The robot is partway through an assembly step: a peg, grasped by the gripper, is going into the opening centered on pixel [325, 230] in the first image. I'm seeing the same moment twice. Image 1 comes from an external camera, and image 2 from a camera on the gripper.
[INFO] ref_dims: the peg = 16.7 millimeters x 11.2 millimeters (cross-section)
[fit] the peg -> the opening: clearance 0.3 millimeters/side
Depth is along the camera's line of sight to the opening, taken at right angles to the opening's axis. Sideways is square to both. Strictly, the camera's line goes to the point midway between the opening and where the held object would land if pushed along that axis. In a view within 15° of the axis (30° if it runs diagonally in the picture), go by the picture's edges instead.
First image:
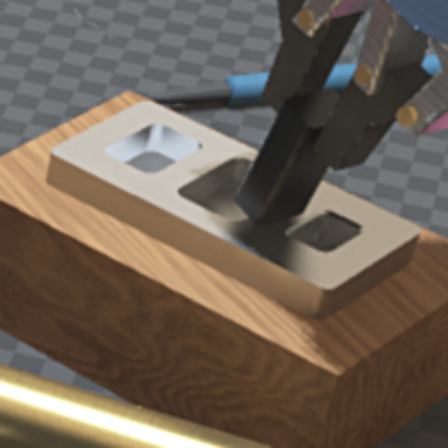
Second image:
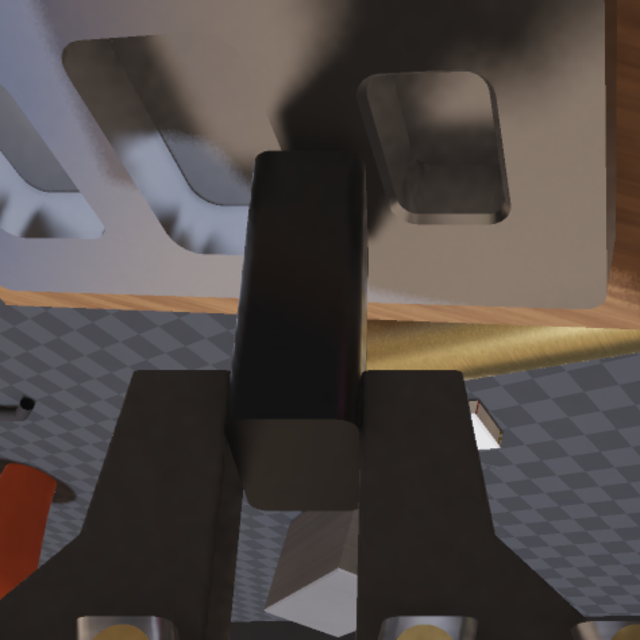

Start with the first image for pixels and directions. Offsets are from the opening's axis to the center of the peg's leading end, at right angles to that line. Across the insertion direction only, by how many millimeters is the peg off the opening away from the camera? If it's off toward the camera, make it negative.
+2 mm
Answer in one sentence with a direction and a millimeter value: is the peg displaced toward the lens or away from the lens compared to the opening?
It is displaced 2 mm away from the lens.
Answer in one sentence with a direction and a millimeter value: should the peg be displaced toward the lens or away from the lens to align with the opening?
It should be displaced 2 mm toward the lens.
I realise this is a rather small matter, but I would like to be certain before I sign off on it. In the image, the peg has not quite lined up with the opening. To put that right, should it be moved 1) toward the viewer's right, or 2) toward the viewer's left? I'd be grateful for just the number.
1
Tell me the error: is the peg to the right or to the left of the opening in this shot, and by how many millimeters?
To the left, 15 millimeters
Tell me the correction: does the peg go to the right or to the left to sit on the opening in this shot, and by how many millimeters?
To the right, 15 millimeters
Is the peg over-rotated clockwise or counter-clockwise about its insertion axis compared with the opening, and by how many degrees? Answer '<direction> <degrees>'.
clockwise 12.9
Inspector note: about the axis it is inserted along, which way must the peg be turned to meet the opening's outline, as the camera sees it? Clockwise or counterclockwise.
counterclockwise
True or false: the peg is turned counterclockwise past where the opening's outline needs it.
False
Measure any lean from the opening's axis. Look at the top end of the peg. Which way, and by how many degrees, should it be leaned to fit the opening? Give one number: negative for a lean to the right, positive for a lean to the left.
+11.5°
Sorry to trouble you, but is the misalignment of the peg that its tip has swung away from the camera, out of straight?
Yes
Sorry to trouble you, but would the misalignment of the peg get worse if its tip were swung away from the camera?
Yes
